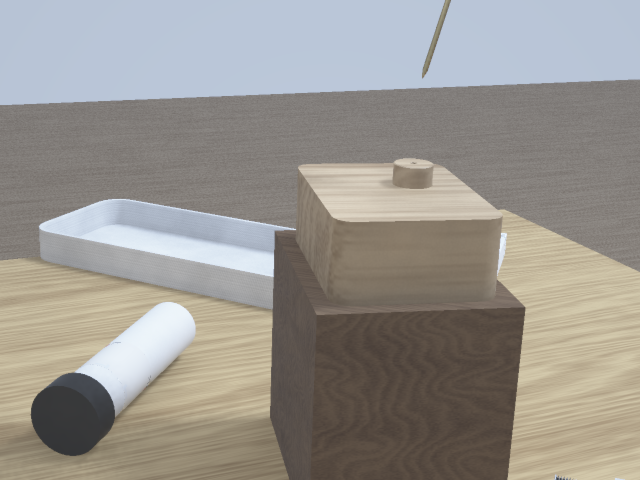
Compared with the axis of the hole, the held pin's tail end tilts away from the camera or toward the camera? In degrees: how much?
away, 13°

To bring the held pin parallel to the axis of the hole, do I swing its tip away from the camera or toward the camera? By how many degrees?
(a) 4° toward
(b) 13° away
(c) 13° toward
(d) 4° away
b

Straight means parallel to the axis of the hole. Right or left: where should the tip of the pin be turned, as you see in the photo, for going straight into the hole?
right

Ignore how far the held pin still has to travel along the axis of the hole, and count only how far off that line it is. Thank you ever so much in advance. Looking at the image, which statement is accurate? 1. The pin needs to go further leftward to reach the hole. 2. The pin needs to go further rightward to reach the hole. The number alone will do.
1

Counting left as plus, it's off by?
-1.3 mm

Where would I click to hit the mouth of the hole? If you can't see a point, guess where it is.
(413, 162)

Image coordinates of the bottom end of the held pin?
(422, 78)

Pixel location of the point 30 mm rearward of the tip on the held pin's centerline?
(445, 8)

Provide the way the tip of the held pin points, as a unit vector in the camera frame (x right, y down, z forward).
[-0.31, 0.95, 0.10]

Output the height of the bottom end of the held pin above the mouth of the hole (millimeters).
35.5 mm

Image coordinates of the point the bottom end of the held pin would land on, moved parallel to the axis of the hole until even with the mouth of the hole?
(416, 162)

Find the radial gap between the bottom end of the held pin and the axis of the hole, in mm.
2.3 mm
